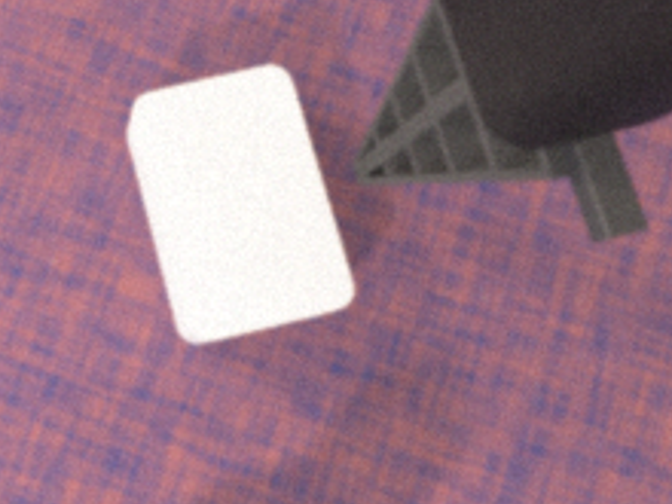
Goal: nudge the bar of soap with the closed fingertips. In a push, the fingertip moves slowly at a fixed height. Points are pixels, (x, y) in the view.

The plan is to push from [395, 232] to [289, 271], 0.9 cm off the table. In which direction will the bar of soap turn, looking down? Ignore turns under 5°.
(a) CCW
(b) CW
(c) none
b
